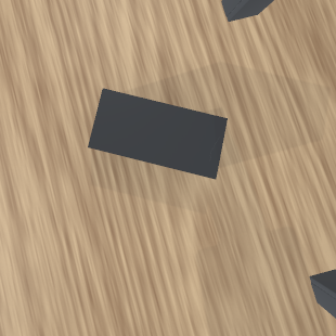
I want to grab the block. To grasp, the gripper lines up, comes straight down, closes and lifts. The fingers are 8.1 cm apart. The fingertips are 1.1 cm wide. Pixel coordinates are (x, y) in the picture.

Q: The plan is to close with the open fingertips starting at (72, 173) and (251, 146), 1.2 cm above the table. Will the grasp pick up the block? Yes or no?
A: No
